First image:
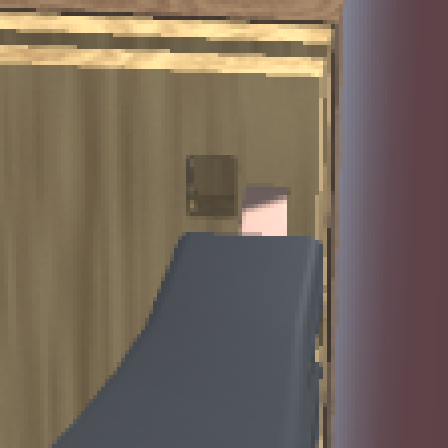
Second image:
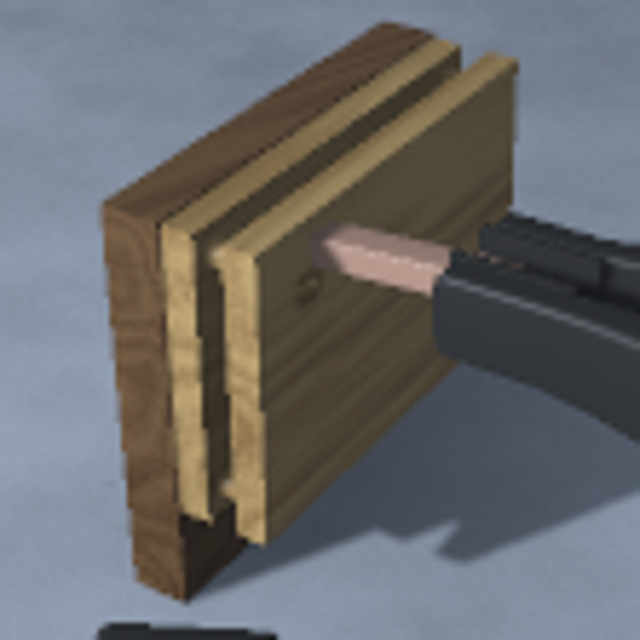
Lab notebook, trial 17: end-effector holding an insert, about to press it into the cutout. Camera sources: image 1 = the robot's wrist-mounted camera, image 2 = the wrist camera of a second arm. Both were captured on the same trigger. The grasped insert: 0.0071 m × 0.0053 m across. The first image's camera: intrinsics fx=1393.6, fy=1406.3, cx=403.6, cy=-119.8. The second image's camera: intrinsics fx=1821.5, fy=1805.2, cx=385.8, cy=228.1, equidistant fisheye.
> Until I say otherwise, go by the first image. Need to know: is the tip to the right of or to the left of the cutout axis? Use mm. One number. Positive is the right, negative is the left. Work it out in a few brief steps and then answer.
Tip at (264, 212), cutout at (211, 187)
Gap along the axis ≈ 0.4 mm
Pushed straight in, it lands at (265, 211)
Its miss has a component of 58.8 px to the right
Scale that way ≈ 8.13 px/mm
Offset = 58.8 / 8.13 = 7.2 mm
Final answer: 7.2
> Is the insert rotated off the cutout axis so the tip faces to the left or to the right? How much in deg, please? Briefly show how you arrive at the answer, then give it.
Tip at (264, 212)
10 mm back along its center line: (261, 252)
If it were straight, that would be at (253, 252)
The difference has a component of 7.4 px to the right
At about 8.62 px/mm, that's 7.4 / 8.62 = 0.9 mm
Its tail end leans asin(0.9 / 10) = 5° that way, so its tip points to the left
Final answer: left, 5°
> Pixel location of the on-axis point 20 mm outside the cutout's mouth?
(180, 268)
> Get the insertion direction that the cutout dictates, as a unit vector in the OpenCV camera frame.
[0.03, -0.23, 0.97]
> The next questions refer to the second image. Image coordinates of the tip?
(322, 243)
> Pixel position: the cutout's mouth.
(311, 286)
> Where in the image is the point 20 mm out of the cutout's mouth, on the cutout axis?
(419, 322)
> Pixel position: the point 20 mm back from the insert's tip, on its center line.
(430, 268)
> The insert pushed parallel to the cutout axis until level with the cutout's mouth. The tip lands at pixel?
(320, 242)
